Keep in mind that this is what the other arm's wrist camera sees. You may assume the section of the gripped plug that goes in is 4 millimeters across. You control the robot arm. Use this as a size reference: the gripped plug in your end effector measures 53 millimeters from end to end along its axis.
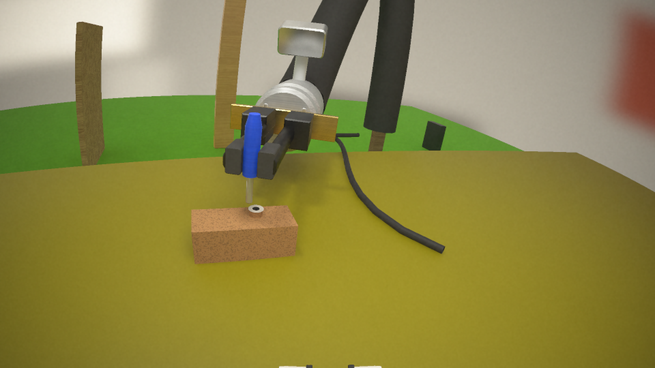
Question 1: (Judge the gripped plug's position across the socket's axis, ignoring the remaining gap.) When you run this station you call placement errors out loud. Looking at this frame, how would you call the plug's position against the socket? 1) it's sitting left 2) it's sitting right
1
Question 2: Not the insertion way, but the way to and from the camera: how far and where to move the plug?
5.6 mm farther from the camera
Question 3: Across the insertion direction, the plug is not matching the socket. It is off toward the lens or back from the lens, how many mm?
Toward the lens, 5.6 mm.
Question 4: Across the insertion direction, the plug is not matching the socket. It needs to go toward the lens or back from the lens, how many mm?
Back from the lens, 5.6 mm.
